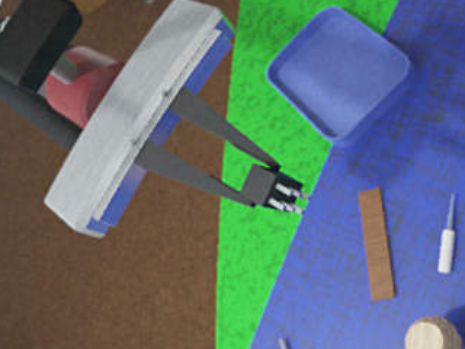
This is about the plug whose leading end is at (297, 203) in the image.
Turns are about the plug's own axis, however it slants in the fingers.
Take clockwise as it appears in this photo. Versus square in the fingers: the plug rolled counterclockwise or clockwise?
Counterclockwise
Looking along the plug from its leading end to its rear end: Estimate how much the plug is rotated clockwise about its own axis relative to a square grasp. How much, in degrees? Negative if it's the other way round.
-14.1
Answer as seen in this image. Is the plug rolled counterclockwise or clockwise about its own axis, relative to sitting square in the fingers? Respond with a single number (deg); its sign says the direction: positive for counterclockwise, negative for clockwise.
14.1
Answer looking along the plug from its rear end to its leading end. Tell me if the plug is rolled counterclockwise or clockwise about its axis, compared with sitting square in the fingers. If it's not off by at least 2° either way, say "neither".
Clockwise
